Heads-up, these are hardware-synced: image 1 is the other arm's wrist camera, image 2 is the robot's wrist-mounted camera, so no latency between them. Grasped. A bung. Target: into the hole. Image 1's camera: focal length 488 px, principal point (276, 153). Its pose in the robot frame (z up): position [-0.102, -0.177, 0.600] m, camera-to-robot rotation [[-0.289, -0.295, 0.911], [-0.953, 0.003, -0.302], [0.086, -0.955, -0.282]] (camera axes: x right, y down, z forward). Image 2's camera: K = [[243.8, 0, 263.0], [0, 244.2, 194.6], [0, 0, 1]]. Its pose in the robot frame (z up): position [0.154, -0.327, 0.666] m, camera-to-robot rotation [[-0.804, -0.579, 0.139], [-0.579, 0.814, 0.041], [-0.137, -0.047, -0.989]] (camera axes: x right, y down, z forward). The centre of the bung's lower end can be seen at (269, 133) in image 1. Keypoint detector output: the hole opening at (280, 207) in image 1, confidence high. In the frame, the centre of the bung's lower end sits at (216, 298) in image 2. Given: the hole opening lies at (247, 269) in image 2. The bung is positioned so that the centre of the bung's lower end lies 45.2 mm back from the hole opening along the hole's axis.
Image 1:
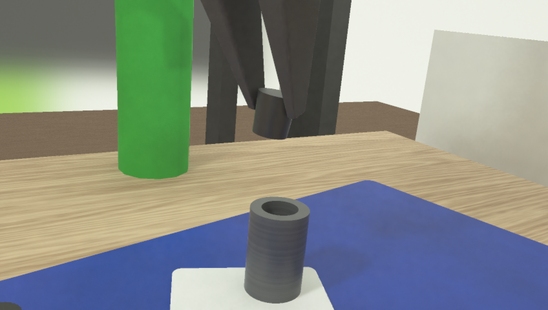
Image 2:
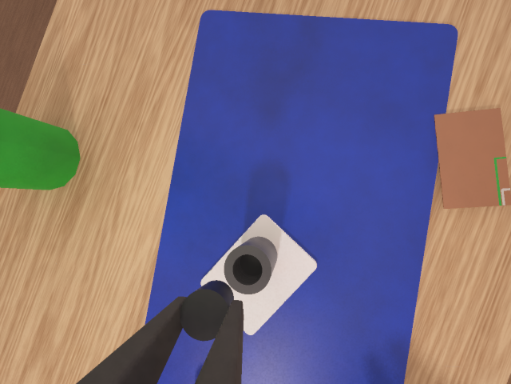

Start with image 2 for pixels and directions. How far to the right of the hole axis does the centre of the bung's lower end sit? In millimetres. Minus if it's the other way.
-9
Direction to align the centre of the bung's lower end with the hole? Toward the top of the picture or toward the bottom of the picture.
up
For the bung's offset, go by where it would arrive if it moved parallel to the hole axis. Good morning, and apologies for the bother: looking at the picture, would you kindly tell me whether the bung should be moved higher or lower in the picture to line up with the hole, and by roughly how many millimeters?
Higher, by 5 mm
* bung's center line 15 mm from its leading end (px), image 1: (274, 109)
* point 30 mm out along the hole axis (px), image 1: (284, 160)
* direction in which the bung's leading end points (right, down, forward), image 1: [-0.21, 0.93, 0.29]
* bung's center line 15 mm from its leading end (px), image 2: (209, 307)
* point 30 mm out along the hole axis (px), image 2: (237, 282)
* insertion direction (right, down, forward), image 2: [0.14, 0.05, 0.99]
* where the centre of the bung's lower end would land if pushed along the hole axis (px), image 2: (235, 276)
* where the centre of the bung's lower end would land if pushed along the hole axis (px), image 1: (263, 205)
